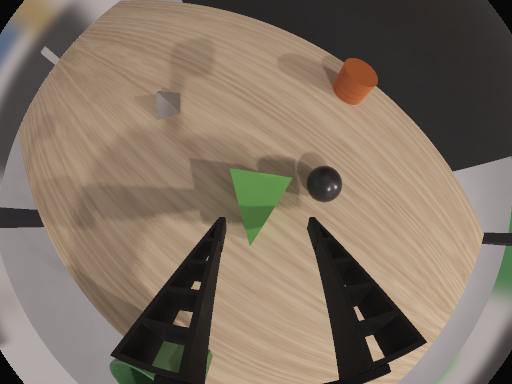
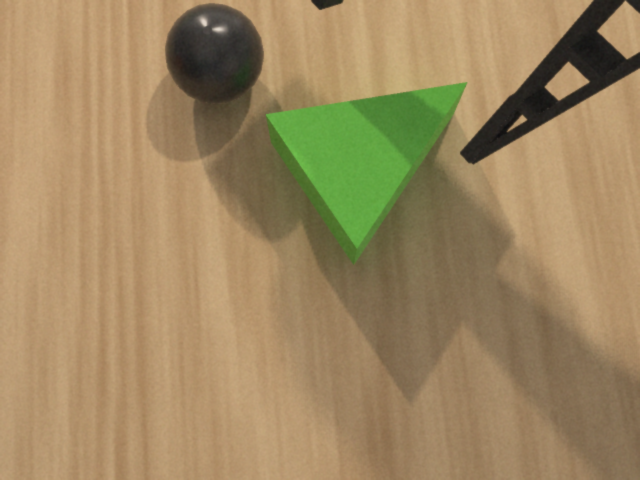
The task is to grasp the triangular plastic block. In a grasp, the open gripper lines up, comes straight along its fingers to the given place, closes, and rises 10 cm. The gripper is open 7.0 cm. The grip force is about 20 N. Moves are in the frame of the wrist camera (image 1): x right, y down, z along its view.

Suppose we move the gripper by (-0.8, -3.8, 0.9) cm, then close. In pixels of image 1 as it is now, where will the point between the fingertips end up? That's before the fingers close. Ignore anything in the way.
(257, 178)

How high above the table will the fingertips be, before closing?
3.6 cm

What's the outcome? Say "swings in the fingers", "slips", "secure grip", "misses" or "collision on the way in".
misses
